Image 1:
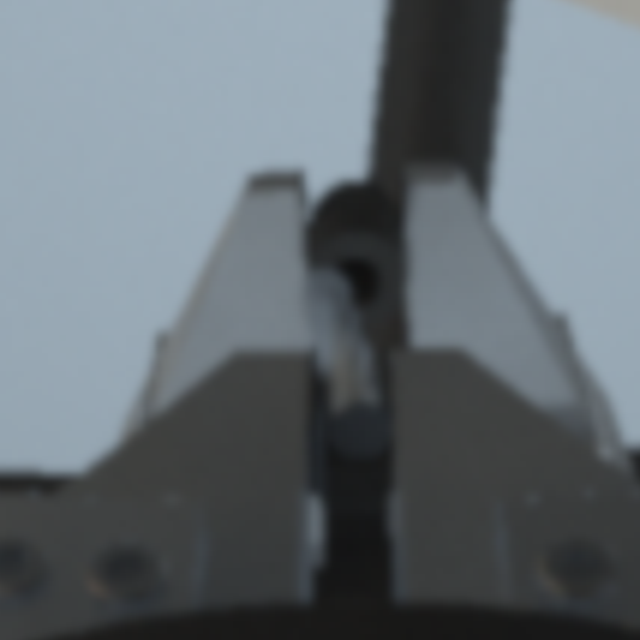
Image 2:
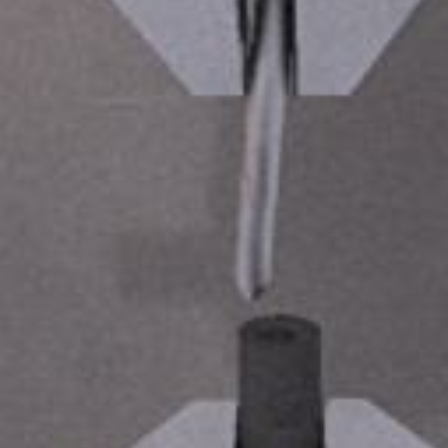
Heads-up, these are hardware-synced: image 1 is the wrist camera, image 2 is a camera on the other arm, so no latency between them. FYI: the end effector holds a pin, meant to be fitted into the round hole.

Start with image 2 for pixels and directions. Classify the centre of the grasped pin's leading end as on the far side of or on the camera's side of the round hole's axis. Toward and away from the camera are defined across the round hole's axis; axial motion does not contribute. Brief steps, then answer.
Image 2: leading end at (250,297), round hole at (279,332)
Image 1: leading end at (320,284), round hole at (356,281)
Let g be the gap along the axis, d the offset away from image 2's camera, and s the offset to the right in image 2
s ≈ -4.0 mm
In image 2 it looks 5.1 mm out along the axis: 0.9 g + 0.44 d + 0.01 s = 5.1
In image 1 it looks 0.2 mm out along the axis: 0.3 g - 0.95 d - 0.04 s = 0.2
Solving: g = 5.0 mm, d = 1.5 mm
So: Far side

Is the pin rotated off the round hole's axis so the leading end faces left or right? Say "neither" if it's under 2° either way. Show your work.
Leading end at (250,297)
30 mm back along its center line: (267,96)
If it were straight, that would be at (247,95)
The difference has a component of 20.0 px right
At about 7.3 px/mm, that's 20.0 / 7.3 = 2.7 mm
Its tail end leans asin(2.7 / 30) = 5° that way, so its leading end points left
So: Left
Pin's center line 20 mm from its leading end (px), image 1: (335,339)
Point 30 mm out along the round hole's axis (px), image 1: (358,369)
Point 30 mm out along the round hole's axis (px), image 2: (277,133)
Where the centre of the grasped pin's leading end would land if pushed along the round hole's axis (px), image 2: (251,328)
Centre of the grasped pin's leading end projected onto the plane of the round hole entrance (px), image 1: (321,271)

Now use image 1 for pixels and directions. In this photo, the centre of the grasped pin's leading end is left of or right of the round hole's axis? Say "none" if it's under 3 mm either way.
Left

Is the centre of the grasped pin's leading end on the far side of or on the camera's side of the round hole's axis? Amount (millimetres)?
1.1 mm to the camera's side
